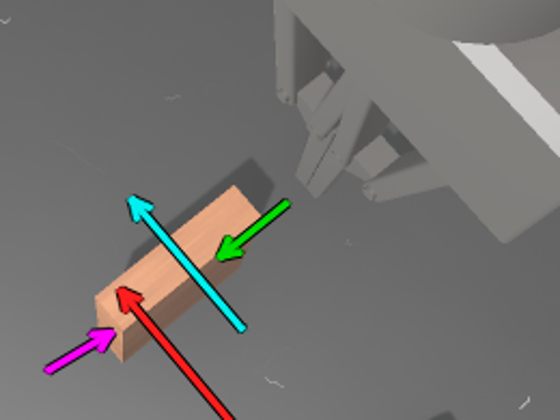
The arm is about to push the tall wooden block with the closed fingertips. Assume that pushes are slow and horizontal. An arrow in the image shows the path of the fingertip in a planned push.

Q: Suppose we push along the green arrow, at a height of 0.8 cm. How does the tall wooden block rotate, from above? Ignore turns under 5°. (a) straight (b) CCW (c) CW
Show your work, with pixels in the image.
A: The push goes from (286, 203) to (220, 256).
In the image, it goes mostly left.
The center of mass is at (173, 281). Projected to the push's height, it's at (170, 297).
The push's line passes through the center of mass.
Pushing left, through the center of mass, slides it with almost no turn.
Answer: a
